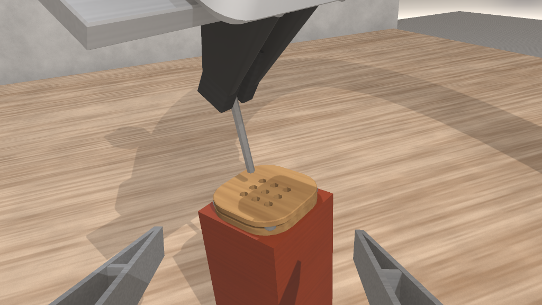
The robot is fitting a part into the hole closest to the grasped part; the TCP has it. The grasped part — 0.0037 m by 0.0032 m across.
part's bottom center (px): [251, 171]
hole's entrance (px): [253, 187]
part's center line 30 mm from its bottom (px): [237, 114]
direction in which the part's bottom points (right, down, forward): [0.17, 0.81, 0.56]
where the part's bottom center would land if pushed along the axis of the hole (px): [253, 187]
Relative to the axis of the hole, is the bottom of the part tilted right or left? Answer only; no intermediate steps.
right
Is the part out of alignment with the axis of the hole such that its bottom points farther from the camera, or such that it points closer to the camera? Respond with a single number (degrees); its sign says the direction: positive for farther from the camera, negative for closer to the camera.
+7
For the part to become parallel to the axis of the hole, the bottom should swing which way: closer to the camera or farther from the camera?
closer
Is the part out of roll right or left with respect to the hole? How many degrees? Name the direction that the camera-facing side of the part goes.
Hard to tell from this view: probably between 18° left and 38° right. A closer look or another angle would help.
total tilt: 9°
